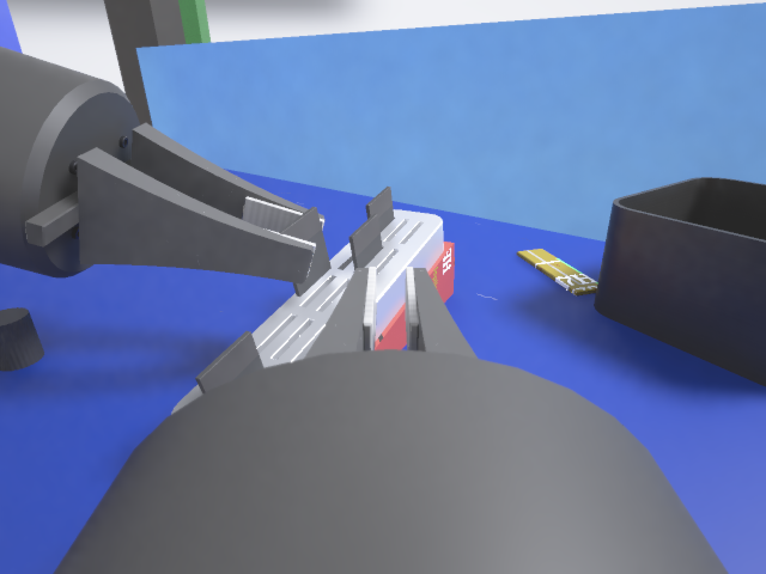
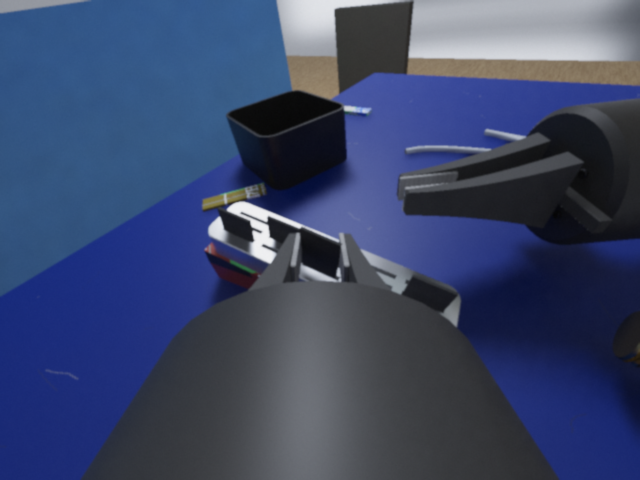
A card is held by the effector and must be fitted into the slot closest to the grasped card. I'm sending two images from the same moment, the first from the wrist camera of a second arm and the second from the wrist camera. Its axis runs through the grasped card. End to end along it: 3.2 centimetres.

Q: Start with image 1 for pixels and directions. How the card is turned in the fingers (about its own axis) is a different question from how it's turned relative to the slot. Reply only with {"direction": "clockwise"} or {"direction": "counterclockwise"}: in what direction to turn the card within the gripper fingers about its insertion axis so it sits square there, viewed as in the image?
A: {"direction": "counterclockwise"}
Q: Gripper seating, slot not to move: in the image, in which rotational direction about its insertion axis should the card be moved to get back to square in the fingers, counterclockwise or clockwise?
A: Counterclockwise
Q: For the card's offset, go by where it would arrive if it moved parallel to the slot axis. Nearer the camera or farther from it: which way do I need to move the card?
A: Nearer the camera.
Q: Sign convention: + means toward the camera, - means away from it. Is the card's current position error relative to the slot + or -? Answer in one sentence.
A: The error is -.
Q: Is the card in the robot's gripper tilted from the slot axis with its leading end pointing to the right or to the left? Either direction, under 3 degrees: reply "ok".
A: ok
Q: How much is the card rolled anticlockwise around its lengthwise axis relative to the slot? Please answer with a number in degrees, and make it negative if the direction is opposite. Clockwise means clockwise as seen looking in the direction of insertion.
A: -1.4
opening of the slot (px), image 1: (318, 290)
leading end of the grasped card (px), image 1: (314, 281)
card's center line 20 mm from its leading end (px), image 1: (304, 243)
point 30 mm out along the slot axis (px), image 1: (305, 233)
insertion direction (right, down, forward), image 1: [0.11, 0.82, 0.56]
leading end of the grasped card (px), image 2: (317, 269)
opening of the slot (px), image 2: (320, 270)
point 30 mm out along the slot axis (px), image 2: (324, 239)
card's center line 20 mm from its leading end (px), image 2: (319, 249)
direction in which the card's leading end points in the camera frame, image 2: [-0.05, 0.63, 0.78]
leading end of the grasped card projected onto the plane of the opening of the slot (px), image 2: (317, 272)
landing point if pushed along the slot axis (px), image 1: (316, 288)
